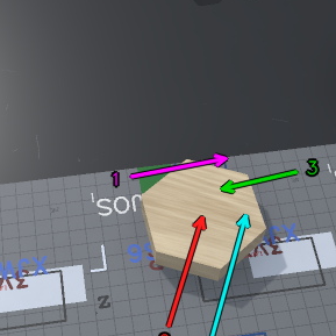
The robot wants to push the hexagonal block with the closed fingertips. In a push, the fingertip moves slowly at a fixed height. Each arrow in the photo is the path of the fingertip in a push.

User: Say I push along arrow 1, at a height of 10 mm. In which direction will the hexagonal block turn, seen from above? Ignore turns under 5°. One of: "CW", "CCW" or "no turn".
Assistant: CW
